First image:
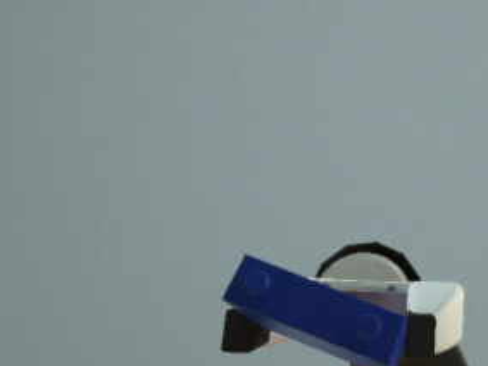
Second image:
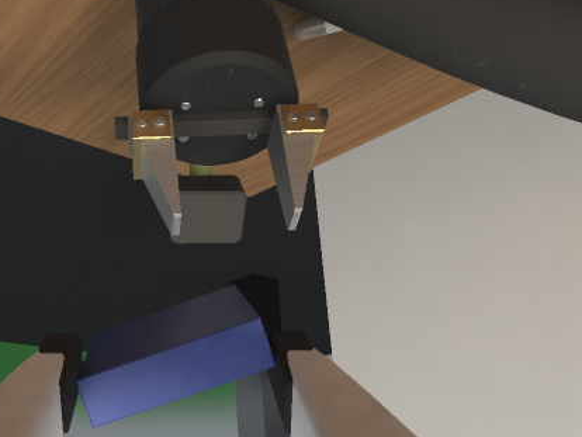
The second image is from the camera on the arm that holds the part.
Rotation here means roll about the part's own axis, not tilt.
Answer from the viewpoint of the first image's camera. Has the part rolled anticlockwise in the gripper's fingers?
No
